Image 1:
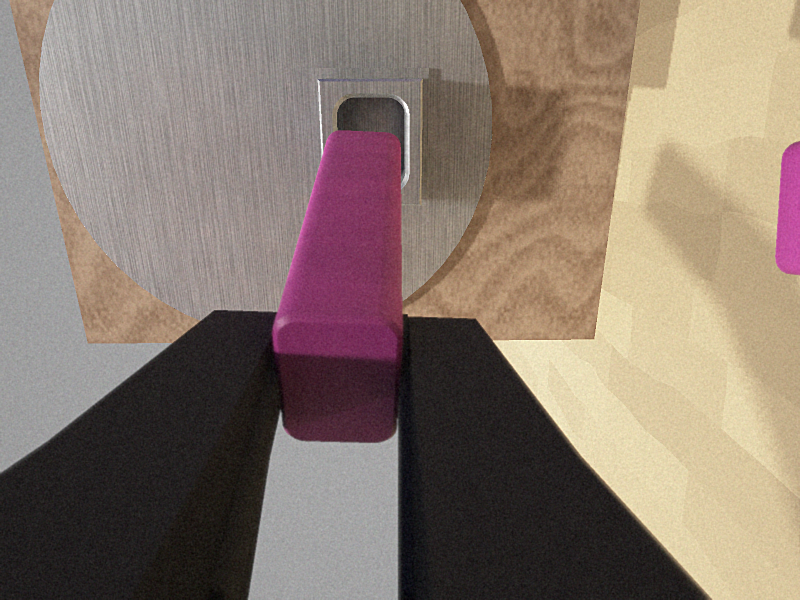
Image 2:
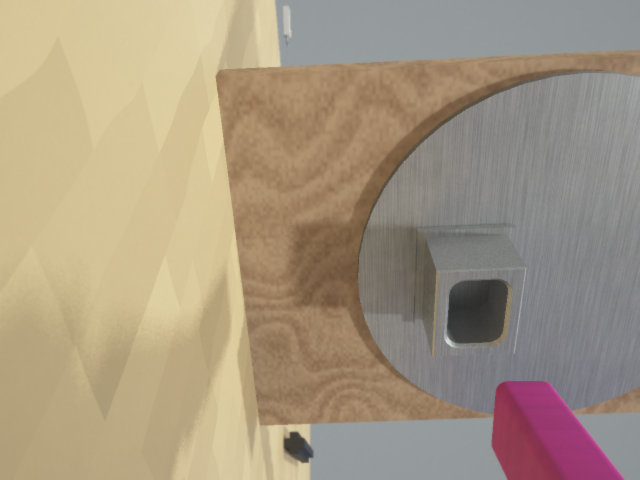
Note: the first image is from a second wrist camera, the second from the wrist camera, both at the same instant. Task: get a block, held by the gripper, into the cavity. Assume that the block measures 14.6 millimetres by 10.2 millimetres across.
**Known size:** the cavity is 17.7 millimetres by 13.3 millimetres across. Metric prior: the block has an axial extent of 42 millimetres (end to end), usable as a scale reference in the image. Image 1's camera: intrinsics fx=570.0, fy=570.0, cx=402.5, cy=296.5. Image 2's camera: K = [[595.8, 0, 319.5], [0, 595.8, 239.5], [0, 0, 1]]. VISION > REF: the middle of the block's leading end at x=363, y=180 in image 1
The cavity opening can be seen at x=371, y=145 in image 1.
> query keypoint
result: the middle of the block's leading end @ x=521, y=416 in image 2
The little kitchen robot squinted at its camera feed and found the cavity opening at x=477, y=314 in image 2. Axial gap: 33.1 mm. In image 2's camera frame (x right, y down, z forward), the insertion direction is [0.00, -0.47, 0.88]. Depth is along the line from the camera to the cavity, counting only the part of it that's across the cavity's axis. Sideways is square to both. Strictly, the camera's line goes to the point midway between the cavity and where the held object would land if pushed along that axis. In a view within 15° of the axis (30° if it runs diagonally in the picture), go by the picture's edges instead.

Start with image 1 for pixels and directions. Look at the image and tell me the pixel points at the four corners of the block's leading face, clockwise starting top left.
x=329, y=131, x=398, y=134, x=394, y=223, x=331, y=221

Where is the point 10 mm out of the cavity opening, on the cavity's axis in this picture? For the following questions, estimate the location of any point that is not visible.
x=369, y=151

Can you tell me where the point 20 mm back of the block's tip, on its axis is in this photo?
x=354, y=252

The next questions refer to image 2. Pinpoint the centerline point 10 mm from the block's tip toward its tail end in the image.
x=540, y=449

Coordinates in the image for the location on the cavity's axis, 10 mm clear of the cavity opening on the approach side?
x=488, y=341

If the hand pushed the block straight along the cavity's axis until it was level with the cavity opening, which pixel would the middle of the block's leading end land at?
x=477, y=311

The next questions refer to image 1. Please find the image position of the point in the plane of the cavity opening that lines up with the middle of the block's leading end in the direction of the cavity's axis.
x=371, y=150

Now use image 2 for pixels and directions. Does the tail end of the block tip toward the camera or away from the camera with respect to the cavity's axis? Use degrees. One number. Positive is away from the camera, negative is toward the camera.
-13

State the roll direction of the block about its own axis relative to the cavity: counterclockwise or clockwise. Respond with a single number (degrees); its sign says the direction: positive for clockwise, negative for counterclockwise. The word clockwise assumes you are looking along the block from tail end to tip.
+3

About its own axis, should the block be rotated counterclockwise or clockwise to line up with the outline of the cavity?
counterclockwise

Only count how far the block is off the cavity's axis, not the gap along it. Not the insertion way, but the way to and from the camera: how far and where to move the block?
0.9 mm farther from the camera

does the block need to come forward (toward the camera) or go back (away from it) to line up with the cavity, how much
back, 0.9 mm

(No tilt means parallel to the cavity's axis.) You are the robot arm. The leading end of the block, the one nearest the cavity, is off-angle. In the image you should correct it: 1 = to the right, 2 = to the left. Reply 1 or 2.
1

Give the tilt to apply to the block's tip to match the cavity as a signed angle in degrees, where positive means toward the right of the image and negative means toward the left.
+6°

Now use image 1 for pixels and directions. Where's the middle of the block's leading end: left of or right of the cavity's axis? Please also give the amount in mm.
0.0 mm
